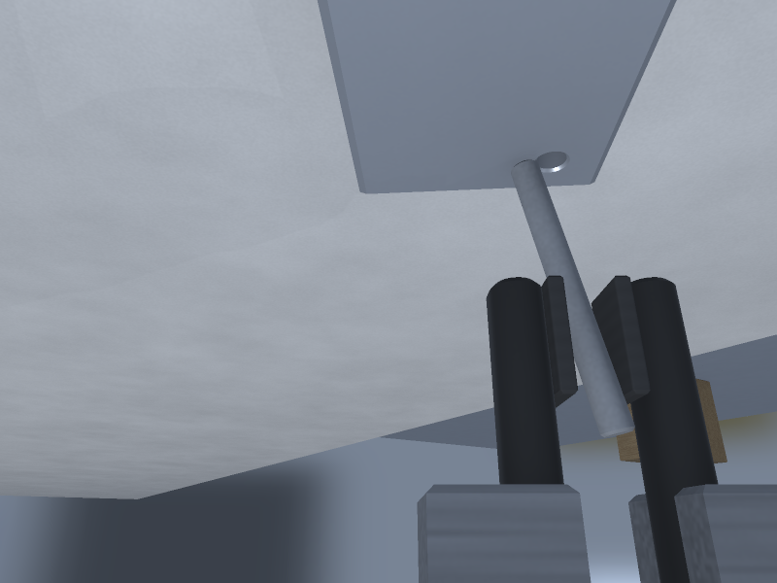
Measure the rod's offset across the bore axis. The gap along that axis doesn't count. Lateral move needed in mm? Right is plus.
4.6 mm

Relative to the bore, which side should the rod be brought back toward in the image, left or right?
Right

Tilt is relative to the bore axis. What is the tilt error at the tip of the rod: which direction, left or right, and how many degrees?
Left, 11°

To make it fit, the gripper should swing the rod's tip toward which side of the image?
Right
